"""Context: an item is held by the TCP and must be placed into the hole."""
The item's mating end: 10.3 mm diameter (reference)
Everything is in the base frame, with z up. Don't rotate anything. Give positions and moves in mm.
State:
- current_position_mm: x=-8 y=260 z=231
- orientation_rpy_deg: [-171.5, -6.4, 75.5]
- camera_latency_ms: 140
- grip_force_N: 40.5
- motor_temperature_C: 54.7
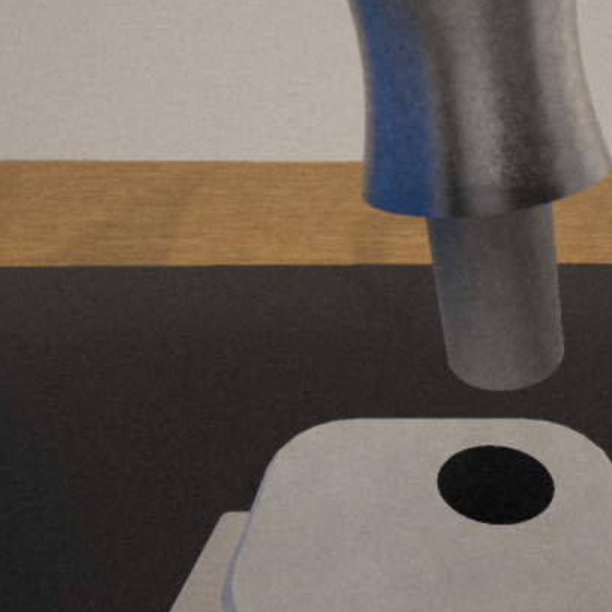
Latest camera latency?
140 ms
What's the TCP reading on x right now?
-8 mm
